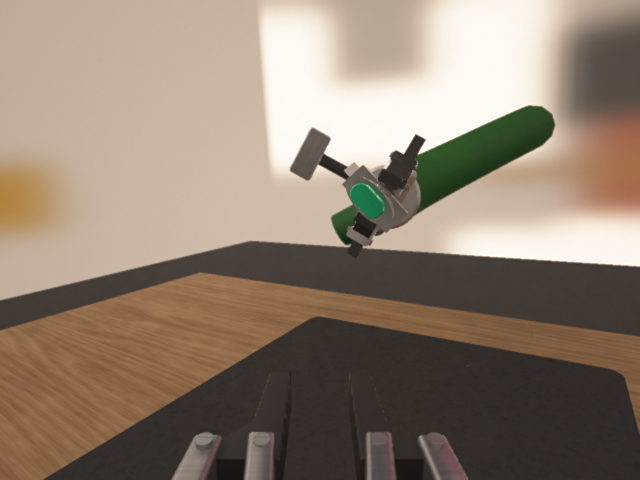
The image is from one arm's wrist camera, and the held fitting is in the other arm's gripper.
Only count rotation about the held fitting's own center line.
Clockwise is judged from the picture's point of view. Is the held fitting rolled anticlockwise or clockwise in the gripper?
clockwise

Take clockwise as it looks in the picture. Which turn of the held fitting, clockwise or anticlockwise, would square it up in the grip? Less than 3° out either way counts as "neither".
anticlockwise

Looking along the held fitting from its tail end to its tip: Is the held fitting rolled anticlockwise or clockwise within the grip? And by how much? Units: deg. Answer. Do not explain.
anticlockwise, 18°
